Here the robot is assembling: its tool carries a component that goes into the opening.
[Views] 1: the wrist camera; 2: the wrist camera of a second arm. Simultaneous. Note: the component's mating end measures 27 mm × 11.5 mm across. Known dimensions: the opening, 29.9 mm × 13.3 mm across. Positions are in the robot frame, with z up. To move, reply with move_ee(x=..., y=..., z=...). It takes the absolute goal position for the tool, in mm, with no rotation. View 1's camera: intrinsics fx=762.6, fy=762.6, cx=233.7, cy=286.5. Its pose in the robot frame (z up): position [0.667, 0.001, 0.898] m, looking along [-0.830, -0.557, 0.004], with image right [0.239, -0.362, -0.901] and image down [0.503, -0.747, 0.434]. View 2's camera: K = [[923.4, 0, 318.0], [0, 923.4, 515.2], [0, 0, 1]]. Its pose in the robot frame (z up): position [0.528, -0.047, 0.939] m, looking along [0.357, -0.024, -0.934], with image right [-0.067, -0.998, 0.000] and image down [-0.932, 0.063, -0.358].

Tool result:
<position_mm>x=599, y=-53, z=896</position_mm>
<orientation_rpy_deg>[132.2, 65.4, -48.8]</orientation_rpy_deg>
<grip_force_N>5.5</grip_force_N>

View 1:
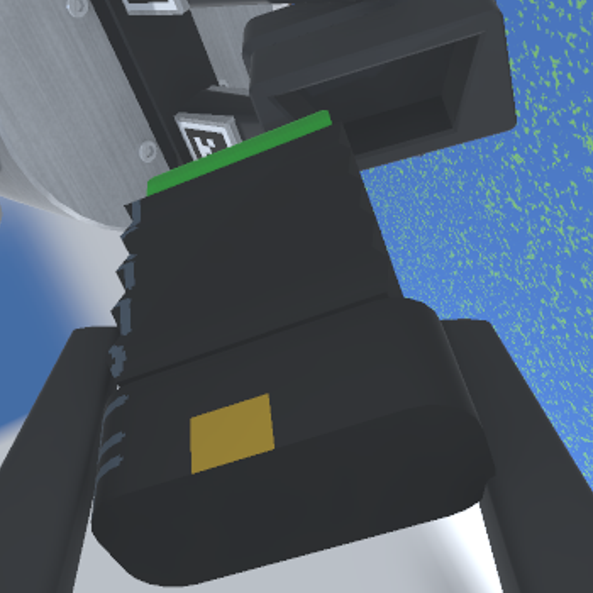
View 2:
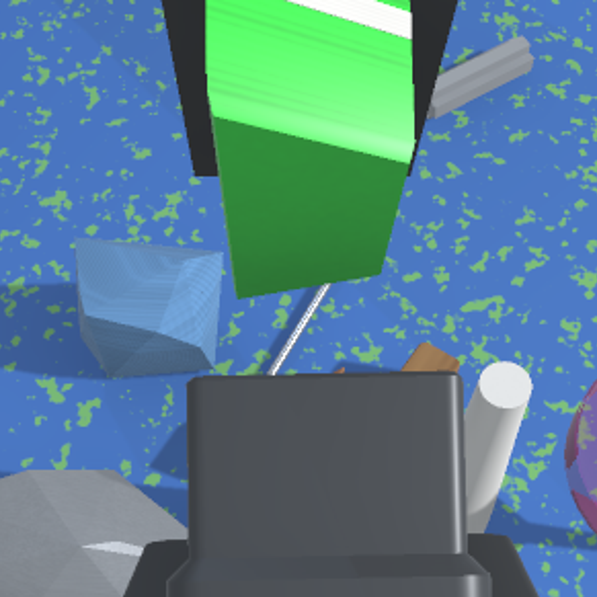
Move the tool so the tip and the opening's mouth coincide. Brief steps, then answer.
Now at x=599, y=-53, z=896
Move by x=-2, y=-1, z=-22
x: 599 - 2 = 597
y: -53 - 1 = -54
z: 896 - 22 = 874
=> move_ee(x=597, y=-54, z=874)
